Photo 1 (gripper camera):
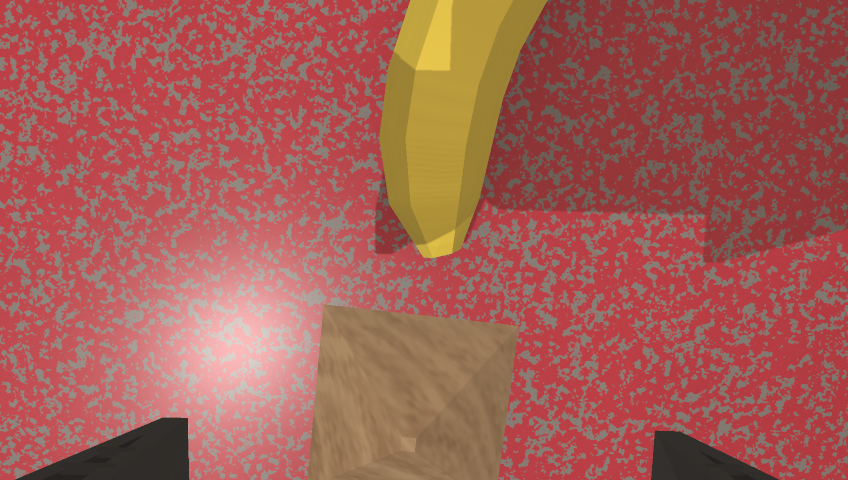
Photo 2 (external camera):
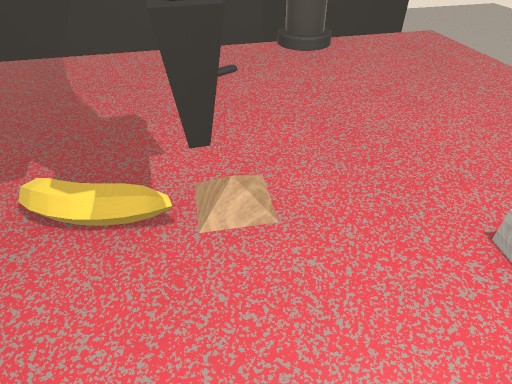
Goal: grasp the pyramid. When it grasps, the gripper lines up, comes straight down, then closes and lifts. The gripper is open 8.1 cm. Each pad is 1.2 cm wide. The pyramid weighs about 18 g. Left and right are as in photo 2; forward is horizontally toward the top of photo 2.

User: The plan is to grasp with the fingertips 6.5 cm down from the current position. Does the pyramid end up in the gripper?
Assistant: No
